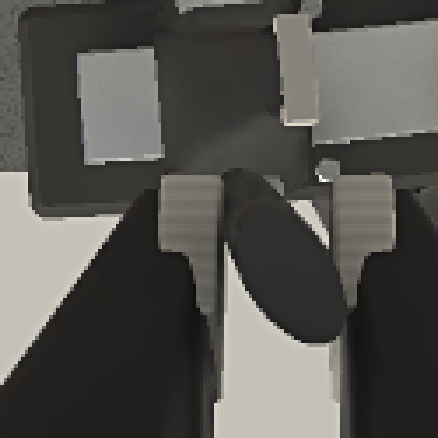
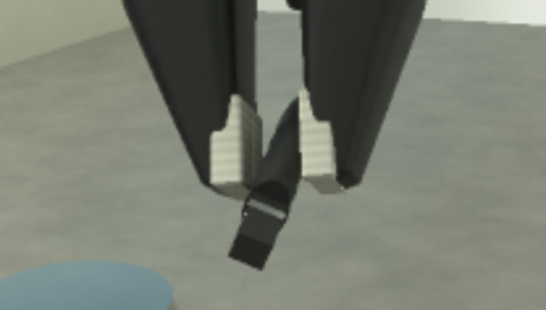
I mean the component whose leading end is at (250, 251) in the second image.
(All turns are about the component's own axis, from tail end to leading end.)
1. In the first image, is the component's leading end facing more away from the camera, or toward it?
away
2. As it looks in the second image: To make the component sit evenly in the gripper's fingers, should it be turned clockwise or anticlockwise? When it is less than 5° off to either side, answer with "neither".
anticlockwise
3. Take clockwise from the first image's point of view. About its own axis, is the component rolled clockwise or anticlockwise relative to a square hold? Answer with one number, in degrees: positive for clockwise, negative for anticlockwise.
-30
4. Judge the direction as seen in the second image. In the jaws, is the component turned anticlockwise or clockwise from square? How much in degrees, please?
30° clockwise
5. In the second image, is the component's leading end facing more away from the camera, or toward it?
toward
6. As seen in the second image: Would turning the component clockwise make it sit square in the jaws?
no
